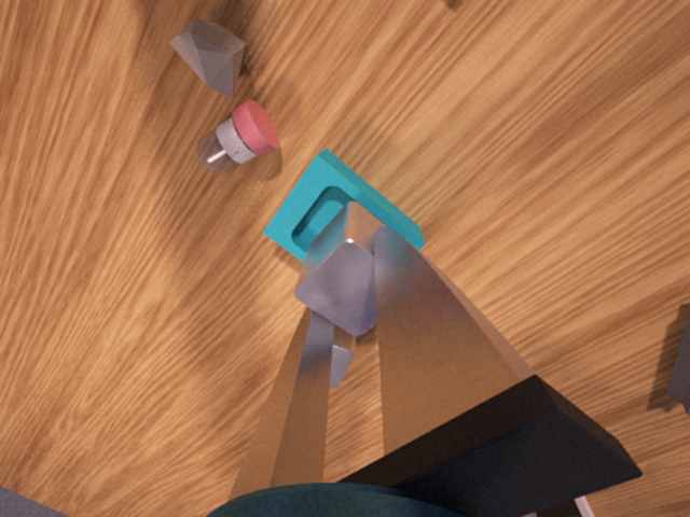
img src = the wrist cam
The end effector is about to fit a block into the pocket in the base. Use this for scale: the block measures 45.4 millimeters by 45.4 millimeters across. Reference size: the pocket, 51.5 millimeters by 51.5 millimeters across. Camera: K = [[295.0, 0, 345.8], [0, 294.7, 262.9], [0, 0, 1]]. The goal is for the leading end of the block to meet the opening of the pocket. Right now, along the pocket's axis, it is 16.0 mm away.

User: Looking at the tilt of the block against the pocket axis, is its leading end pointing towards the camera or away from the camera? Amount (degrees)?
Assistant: 5° towards

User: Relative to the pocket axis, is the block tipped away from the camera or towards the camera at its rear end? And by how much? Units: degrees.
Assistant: 5° away

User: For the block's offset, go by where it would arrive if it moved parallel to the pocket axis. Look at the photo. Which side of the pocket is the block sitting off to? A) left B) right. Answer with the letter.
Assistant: B

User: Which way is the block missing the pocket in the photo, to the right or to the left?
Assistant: It's missing it to the right.

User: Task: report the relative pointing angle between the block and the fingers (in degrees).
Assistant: 3

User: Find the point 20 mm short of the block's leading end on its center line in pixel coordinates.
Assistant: (354, 263)

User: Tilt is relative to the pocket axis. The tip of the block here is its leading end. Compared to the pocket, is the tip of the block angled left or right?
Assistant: Left.

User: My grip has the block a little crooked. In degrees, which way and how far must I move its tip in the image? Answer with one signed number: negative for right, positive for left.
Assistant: -4°

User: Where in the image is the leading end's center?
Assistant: (355, 246)

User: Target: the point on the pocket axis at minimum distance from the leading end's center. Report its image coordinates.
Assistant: (335, 244)

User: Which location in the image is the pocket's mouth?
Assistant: (338, 234)

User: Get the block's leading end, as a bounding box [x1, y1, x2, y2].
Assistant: [307, 198, 406, 285]

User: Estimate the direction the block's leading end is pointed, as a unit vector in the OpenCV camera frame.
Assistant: [0.05, -0.55, 0.84]

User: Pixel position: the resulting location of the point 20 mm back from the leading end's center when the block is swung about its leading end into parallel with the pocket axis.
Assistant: (353, 260)

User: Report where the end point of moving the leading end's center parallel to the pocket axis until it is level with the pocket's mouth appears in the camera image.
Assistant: (357, 236)

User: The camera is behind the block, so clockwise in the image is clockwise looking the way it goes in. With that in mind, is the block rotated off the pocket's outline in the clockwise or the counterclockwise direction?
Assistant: It's rotated off in the clockwise direction.

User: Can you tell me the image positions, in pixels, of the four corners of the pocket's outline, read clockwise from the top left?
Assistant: (330, 180), (392, 230), (344, 281), (286, 238)

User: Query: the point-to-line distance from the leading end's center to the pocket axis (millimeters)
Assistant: 13.1
